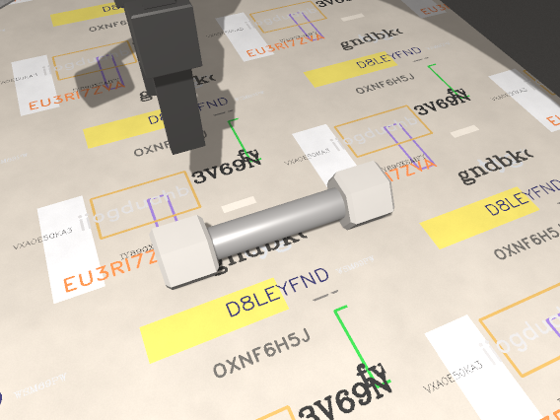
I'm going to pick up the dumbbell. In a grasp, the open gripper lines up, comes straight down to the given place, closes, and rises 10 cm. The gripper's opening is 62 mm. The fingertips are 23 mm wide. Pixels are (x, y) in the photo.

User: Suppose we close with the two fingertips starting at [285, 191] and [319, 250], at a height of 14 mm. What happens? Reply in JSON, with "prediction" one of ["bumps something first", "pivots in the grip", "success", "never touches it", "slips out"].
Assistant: {"prediction": "success"}
